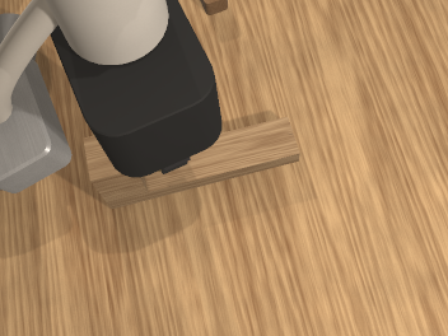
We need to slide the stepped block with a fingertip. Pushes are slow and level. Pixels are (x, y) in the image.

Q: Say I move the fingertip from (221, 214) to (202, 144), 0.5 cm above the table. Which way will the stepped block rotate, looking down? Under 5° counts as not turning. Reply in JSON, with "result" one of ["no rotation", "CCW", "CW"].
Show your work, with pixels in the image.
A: In the image, it goes mostly up.
The center of mass is at (170, 163). Projected to the push's height, it's at (172, 170).
The push's line passes right of the center of mass.
Pushing up, right of the center of mass, turns it counterclockwise.
Answer: {"result": "CCW"}
